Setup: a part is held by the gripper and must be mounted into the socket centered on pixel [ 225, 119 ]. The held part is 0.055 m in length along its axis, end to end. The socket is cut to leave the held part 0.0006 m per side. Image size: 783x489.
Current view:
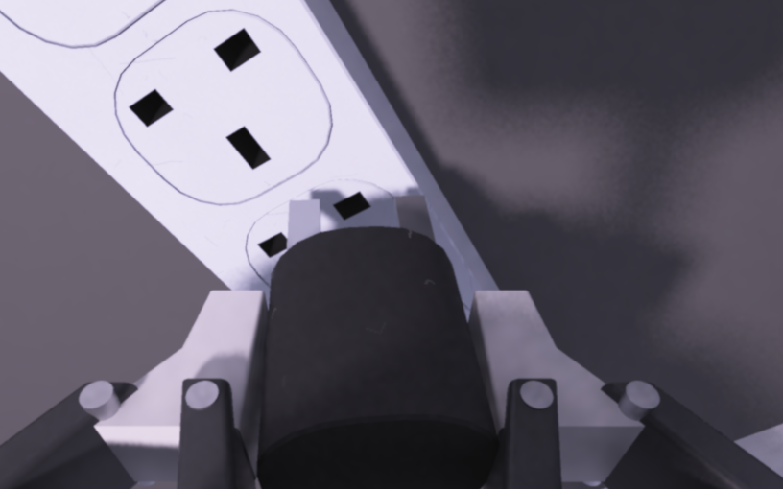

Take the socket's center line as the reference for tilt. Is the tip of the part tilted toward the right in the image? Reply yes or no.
no
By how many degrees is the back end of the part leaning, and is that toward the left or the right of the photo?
4°, toward the right.
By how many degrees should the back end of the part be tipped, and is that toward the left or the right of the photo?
4°, toward the left.
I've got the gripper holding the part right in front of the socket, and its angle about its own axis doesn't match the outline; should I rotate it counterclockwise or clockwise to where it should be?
Rotate it 30° counterclockwise.
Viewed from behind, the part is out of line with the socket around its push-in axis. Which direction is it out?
Clockwise
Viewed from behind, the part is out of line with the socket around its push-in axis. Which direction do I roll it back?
Counterclockwise
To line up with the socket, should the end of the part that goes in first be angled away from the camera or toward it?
away
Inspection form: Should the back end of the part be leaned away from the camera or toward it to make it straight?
The back end should be leaned 4° toward the camera.
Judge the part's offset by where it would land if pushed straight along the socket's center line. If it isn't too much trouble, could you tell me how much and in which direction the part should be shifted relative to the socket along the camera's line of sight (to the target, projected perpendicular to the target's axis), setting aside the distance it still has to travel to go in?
19 mm toward the camera
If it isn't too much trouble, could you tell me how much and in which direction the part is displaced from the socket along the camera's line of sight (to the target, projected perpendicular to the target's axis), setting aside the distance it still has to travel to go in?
19 mm away from the camera
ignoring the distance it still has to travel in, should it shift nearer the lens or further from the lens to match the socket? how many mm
nearer the lens, 19 mm
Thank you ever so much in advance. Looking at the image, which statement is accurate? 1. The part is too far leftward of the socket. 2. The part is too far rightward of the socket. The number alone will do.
2
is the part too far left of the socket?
no
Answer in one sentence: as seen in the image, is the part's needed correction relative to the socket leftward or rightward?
Its needed correction is leftward.
